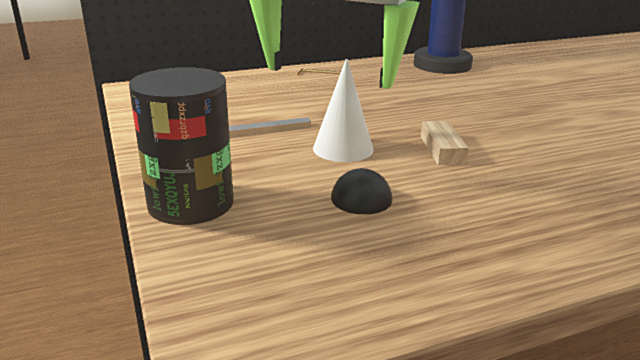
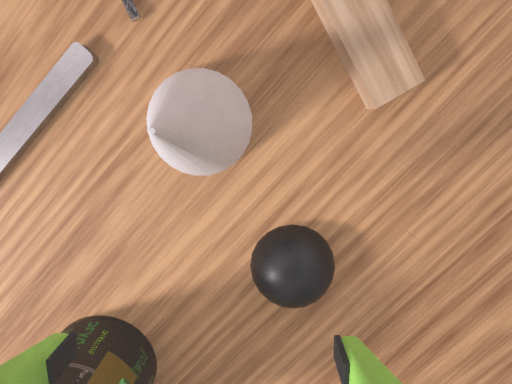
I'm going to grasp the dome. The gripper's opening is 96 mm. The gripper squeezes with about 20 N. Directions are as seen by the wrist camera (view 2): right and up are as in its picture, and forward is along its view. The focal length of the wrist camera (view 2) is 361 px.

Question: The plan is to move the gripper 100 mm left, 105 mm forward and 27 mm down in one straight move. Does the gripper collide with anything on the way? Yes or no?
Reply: Yes

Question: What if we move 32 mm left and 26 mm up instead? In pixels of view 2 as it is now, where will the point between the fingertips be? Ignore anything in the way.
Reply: [120, 273]

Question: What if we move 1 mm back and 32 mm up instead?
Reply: [204, 258]

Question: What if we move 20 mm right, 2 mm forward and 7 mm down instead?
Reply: [258, 360]

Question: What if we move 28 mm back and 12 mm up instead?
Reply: [191, 342]
